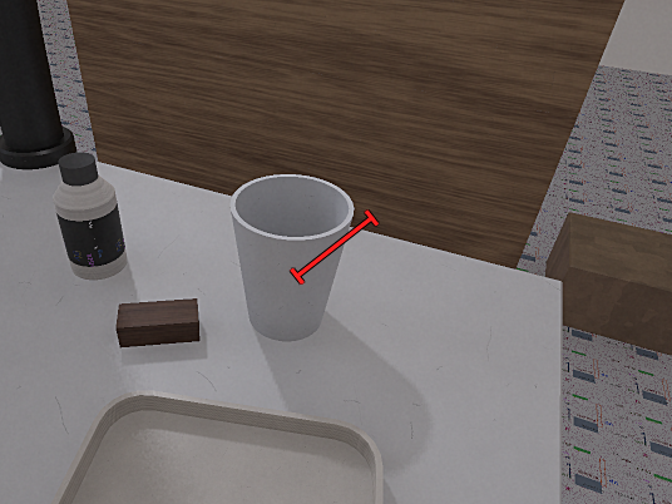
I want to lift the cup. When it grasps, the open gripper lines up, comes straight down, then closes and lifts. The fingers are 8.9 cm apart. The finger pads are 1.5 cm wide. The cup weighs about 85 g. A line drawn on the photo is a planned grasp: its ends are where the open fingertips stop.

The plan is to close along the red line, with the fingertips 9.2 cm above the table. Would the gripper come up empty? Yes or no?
Yes
